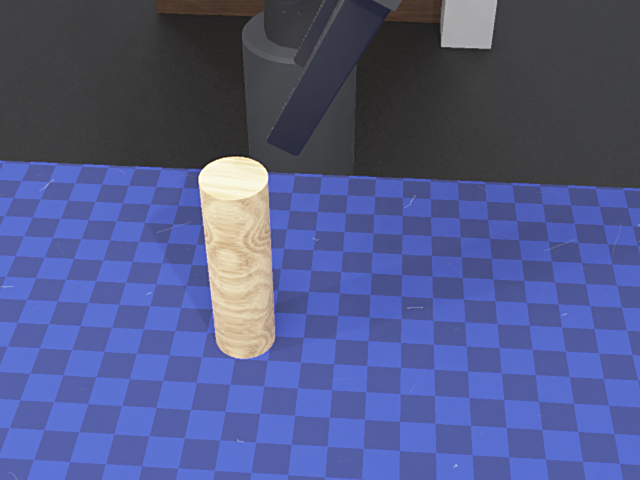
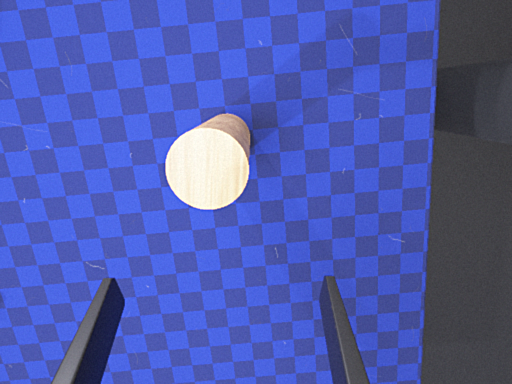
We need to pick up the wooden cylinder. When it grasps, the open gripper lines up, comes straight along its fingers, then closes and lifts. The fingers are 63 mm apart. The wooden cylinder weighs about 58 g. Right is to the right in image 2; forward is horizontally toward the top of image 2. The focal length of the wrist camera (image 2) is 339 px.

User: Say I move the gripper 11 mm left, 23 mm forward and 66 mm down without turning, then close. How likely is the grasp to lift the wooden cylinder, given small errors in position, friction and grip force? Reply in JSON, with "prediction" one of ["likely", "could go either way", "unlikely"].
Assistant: {"prediction": "likely"}
